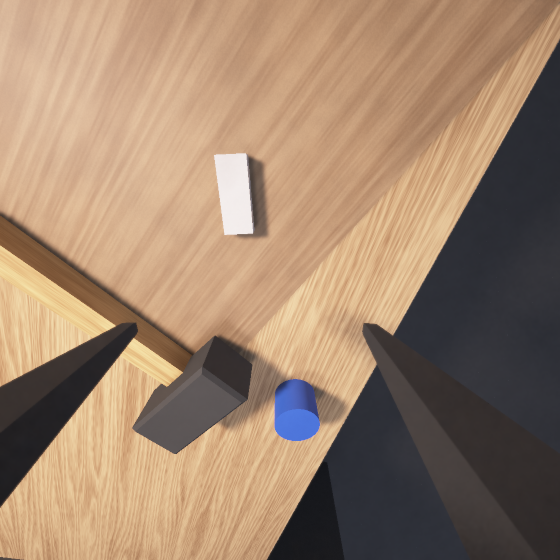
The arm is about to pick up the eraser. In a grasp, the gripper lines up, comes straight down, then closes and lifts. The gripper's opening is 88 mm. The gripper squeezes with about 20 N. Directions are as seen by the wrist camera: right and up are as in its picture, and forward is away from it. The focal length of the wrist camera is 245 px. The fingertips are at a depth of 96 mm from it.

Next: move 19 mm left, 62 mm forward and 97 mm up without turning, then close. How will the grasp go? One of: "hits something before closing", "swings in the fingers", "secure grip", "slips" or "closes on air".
secure grip

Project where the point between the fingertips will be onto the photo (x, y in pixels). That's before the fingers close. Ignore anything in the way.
(232, 158)
